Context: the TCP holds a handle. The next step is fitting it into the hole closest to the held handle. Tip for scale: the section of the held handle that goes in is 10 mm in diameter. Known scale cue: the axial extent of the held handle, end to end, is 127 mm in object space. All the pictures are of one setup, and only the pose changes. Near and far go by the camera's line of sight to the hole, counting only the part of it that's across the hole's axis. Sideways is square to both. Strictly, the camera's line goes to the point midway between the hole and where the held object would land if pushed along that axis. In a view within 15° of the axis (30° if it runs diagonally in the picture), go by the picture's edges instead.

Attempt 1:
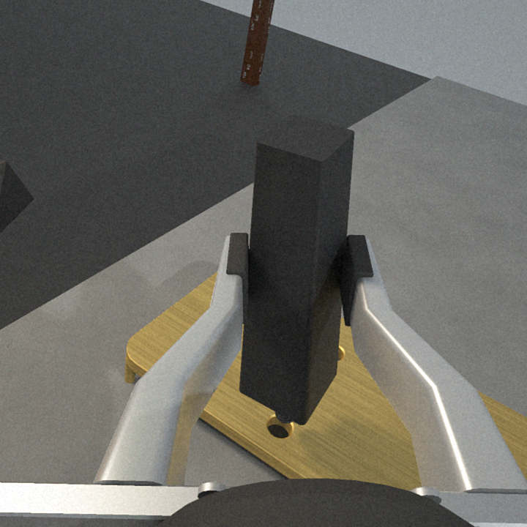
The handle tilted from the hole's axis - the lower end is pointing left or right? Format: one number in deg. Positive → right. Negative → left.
9
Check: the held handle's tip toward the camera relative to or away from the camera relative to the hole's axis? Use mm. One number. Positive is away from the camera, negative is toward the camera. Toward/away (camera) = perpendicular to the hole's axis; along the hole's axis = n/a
-2

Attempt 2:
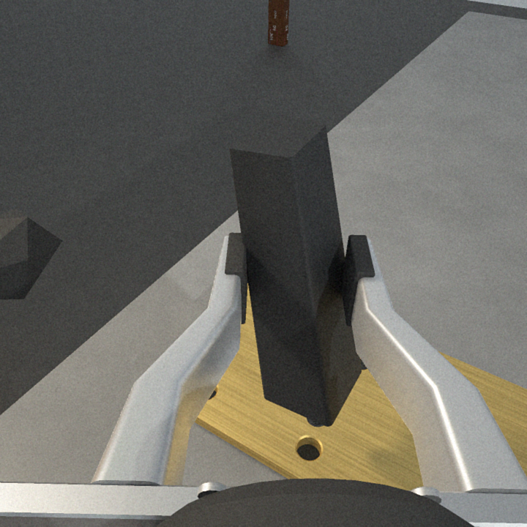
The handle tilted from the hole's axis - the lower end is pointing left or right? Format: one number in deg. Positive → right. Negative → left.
9
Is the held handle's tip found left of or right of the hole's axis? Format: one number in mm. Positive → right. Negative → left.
2
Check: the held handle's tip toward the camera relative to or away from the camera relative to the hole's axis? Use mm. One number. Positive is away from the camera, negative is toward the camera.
0

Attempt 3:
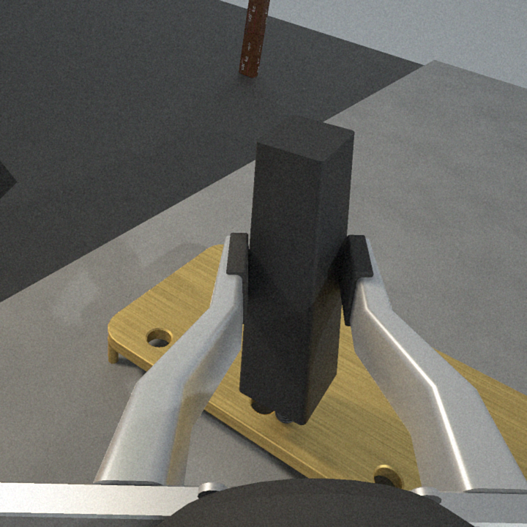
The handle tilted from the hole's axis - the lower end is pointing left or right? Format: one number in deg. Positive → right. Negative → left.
8
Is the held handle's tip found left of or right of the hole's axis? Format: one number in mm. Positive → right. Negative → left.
11
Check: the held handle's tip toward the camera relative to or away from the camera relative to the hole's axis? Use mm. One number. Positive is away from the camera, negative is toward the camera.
-3

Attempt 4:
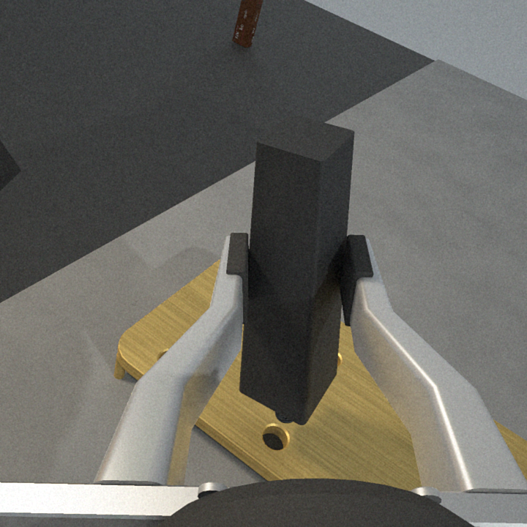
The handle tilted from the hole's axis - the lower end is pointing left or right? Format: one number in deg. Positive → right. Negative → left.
13
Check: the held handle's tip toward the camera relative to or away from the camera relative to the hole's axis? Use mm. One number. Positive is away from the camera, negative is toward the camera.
5

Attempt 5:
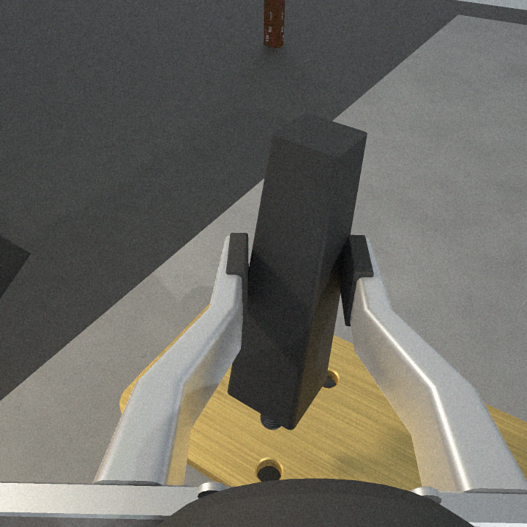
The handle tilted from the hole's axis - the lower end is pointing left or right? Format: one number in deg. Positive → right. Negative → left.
-4
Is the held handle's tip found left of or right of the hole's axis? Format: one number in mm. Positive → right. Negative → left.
0
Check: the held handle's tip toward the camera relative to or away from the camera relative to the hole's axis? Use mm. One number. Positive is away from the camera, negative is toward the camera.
7

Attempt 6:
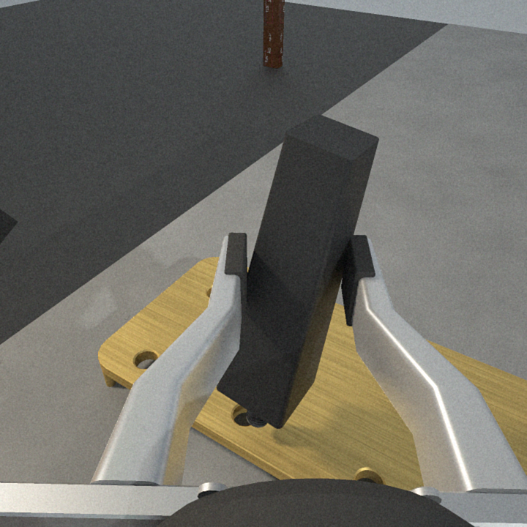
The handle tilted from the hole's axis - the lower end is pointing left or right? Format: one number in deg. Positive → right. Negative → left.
-9
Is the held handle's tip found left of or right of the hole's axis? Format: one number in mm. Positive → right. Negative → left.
5
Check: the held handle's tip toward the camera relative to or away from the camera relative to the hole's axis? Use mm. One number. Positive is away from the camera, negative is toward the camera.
-8

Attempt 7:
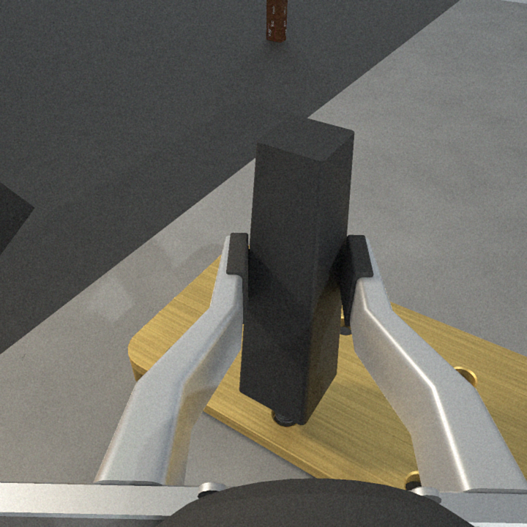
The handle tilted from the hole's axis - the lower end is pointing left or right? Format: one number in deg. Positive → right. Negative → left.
0
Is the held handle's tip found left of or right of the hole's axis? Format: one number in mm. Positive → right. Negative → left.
0
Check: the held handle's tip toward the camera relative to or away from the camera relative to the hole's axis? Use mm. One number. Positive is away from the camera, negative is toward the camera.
0

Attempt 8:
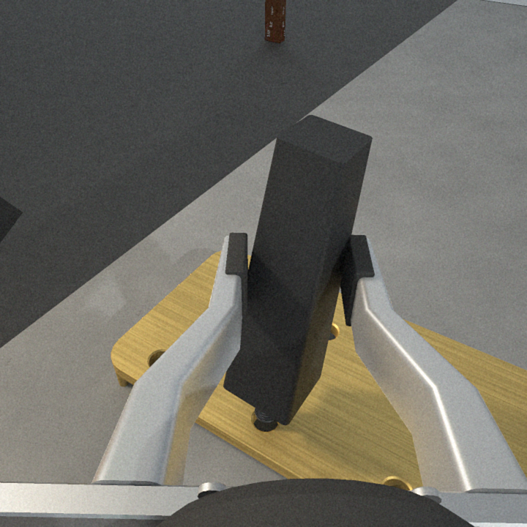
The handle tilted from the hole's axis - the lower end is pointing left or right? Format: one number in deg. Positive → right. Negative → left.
-6
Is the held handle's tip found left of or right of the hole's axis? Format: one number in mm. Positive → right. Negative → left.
0
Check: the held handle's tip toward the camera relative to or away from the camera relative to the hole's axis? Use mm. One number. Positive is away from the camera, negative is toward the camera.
0
